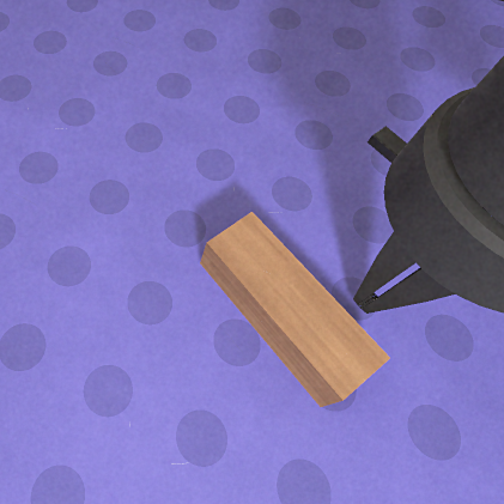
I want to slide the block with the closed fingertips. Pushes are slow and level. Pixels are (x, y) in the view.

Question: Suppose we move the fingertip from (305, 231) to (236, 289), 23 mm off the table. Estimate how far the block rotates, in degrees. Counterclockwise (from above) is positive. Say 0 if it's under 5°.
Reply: 34
